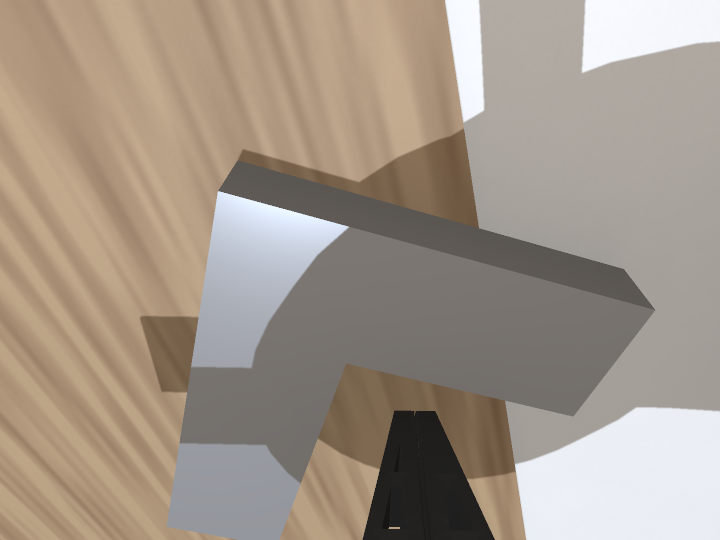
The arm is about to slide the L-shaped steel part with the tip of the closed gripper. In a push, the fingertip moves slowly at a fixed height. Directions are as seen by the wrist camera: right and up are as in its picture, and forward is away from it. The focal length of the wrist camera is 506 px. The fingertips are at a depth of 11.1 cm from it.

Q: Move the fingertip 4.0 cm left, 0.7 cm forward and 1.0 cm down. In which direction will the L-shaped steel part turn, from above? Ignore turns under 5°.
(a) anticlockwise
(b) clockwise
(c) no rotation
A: b

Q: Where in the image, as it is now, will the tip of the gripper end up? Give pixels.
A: (238, 456)

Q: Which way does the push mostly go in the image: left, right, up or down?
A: left

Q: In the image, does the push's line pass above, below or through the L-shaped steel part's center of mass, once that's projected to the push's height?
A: Below it
